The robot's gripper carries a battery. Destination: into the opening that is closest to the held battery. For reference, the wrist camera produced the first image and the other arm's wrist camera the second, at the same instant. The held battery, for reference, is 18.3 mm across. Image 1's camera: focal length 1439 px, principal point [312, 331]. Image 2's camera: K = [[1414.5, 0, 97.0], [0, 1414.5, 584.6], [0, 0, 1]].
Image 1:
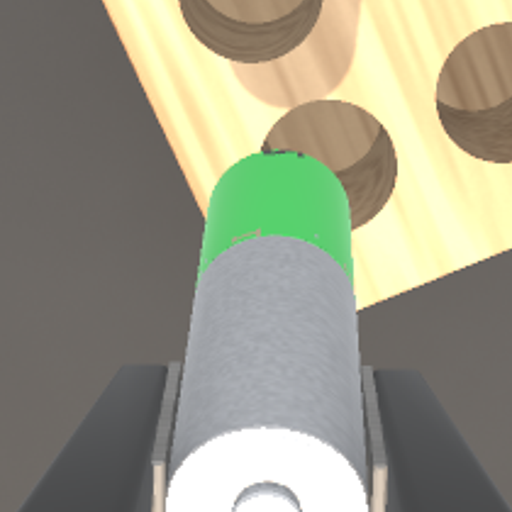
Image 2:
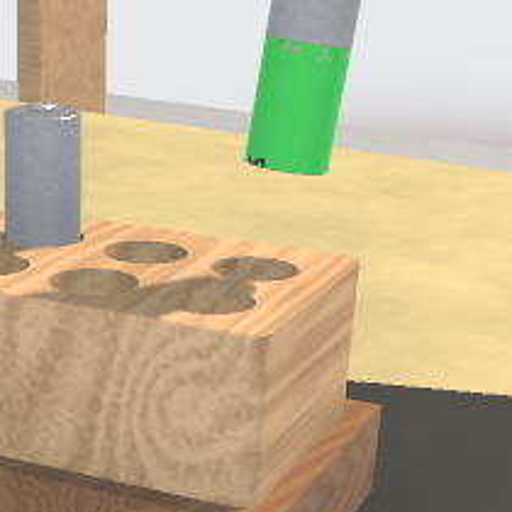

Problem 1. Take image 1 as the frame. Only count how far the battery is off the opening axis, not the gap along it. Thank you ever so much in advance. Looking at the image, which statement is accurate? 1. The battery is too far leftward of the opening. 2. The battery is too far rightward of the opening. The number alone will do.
1

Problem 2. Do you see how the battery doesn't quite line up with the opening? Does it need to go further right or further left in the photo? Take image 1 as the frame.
It needs to go further right.

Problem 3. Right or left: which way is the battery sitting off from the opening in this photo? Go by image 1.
left

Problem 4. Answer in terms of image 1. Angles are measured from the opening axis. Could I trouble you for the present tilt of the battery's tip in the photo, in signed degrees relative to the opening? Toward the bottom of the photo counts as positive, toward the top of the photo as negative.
-8°
